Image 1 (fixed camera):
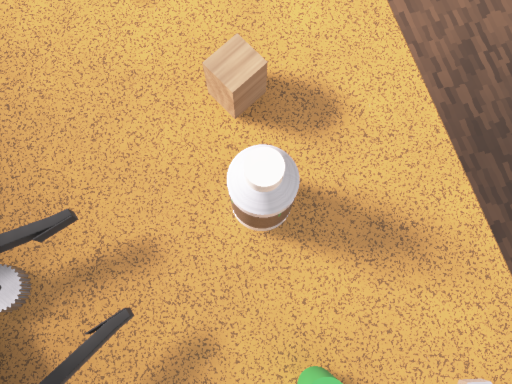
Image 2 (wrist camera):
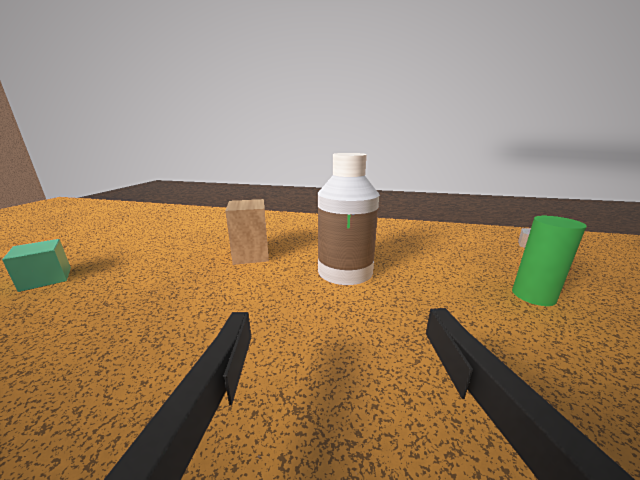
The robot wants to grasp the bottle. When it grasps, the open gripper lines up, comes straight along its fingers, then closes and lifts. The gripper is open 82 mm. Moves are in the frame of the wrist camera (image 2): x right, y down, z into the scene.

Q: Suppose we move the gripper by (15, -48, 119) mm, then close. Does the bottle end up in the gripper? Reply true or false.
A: true

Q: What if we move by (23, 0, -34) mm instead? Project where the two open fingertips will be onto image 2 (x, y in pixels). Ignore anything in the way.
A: (292, 356) and (533, 351)

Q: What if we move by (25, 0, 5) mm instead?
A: (305, 322) and (475, 319)

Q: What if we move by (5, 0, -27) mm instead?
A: (243, 348) and (469, 343)

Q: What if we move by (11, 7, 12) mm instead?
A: (278, 331) and (440, 328)

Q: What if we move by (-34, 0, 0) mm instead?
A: (175, 324) and (354, 321)

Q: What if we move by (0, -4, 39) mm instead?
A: (266, 298) and (402, 295)

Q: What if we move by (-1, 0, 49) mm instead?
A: (268, 300) and (396, 298)

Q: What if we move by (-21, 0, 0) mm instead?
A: (205, 324) and (383, 321)
